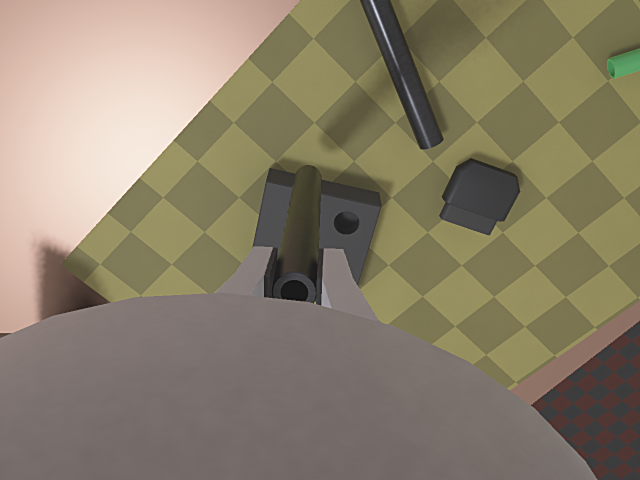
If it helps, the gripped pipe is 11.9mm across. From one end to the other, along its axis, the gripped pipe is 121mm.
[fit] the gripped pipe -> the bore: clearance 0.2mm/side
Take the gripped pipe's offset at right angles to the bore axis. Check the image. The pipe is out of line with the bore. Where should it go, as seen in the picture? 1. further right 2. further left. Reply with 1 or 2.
1
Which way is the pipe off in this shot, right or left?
It's off to the left.
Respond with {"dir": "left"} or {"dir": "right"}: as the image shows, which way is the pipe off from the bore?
{"dir": "left"}
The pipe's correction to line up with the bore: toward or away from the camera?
Away
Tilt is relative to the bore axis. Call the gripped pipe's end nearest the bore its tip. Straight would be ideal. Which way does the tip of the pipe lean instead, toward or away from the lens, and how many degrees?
Away from the lens, 6°
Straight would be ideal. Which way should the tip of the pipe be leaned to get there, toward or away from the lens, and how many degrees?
Toward the lens, 6°
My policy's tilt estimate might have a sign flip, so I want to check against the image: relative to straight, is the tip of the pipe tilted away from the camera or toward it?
The tip is tilted away from the camera.
